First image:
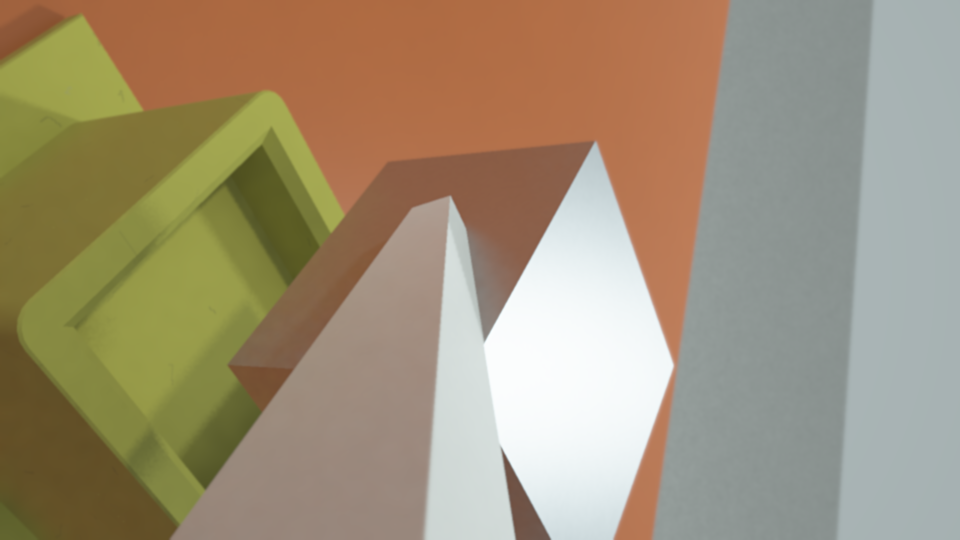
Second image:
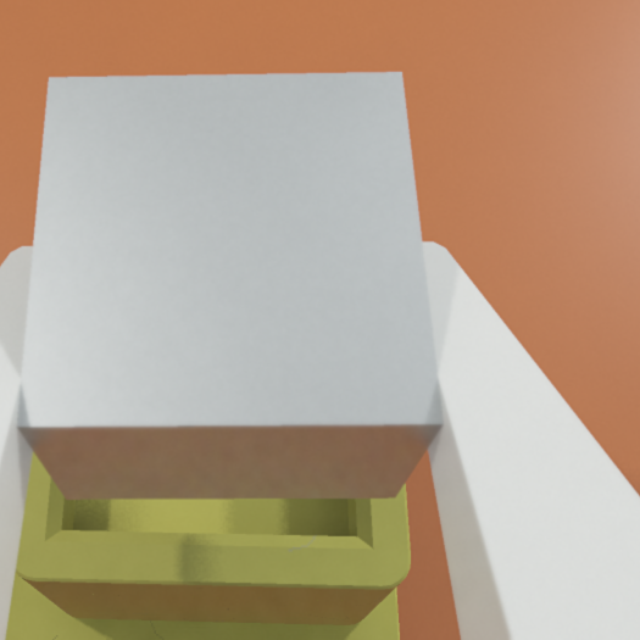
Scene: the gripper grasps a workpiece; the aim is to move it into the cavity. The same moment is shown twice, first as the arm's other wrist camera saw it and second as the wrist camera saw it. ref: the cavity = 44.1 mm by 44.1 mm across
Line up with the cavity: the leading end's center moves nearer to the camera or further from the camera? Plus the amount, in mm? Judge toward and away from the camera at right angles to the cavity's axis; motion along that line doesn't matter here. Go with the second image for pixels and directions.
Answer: 1.9 mm further
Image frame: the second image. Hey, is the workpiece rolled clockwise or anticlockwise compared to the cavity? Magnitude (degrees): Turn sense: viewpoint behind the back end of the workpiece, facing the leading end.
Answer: 1° anticlockwise
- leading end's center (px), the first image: [381, 360]
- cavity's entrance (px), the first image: [259, 334]
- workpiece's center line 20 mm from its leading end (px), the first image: [499, 366]
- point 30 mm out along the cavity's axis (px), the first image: [410, 339]
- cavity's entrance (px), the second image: [211, 385]
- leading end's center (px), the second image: [227, 342]
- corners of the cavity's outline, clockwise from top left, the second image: [83, 256], [345, 259], [358, 534], [59, 527]
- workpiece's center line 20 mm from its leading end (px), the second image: [227, 283]
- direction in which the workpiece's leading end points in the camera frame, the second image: [0.03, 0.49, 0.87]
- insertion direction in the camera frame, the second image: [0.03, 0.49, 0.87]
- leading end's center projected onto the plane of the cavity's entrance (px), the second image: [228, 396]
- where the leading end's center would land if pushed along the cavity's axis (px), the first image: [261, 354]
